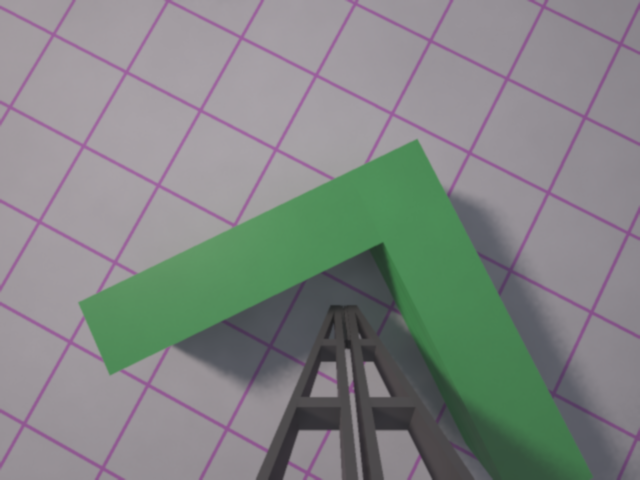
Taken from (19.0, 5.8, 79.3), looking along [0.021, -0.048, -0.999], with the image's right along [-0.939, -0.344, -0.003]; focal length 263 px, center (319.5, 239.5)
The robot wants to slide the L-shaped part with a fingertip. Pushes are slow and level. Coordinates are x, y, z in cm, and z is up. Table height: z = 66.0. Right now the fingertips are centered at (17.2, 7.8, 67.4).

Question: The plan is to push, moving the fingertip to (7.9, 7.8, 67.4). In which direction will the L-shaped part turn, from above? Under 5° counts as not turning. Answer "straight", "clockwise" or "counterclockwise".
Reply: counterclockwise
